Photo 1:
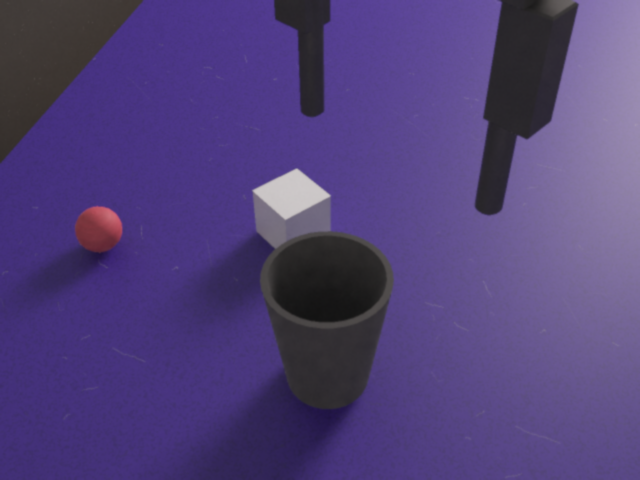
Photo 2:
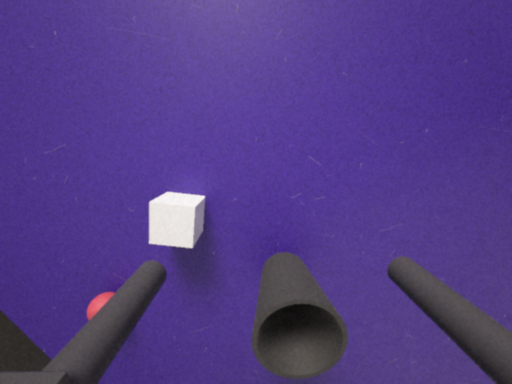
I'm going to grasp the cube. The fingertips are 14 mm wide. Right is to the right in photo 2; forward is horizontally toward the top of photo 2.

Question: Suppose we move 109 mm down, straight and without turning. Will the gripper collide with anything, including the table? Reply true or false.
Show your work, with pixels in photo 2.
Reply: Path of the gripper's tip: (276, 269) to (265, 207)
Height above the table: 108 mm to -2 mm
After 72 mm, a finger hits the cube at (191, 215).
Answer: true

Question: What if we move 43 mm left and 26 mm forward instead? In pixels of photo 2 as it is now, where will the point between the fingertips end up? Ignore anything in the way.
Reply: (188, 221)

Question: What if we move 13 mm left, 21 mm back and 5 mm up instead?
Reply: (251, 312)

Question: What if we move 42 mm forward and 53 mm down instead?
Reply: (270, 173)

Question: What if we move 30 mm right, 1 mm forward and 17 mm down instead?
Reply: (325, 251)

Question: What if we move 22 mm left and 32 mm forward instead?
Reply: (232, 209)

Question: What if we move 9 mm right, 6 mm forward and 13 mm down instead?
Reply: (291, 245)
